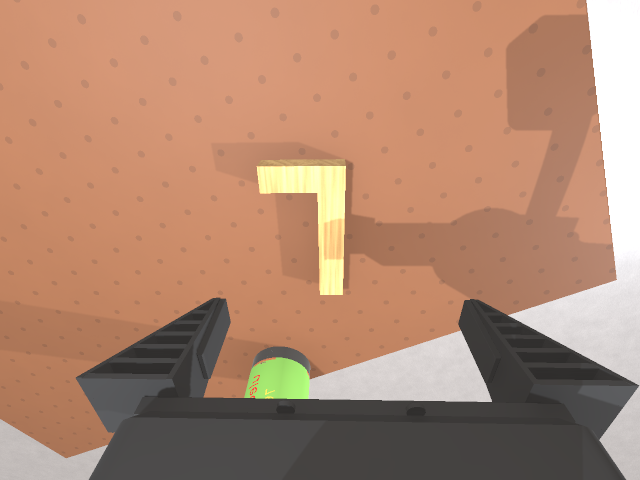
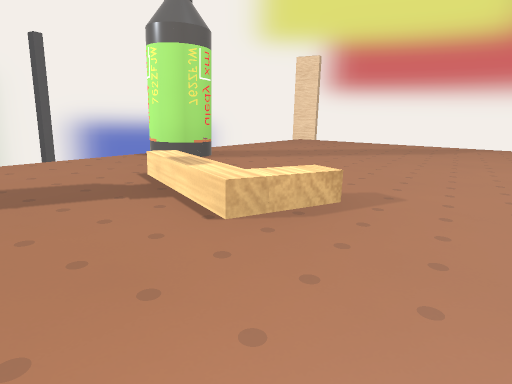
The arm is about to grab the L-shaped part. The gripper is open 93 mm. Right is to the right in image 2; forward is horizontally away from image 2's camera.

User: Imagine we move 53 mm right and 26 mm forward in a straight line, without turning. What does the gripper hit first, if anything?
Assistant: Nothing
